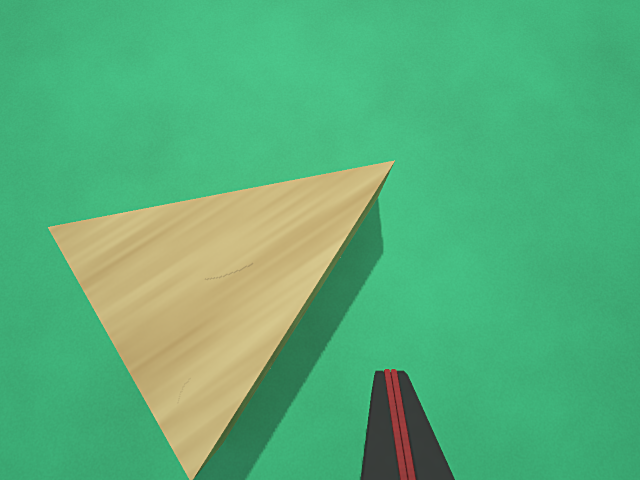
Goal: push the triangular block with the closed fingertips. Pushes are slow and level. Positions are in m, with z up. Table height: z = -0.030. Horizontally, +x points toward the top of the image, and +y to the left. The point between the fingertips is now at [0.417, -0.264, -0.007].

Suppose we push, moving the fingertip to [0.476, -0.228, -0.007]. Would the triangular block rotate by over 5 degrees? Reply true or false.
true

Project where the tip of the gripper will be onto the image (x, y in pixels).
[264, 177]

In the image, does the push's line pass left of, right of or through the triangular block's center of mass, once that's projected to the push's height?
Right of it

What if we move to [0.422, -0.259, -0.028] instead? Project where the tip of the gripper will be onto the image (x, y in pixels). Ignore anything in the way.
[362, 353]

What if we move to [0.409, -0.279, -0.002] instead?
[449, 414]
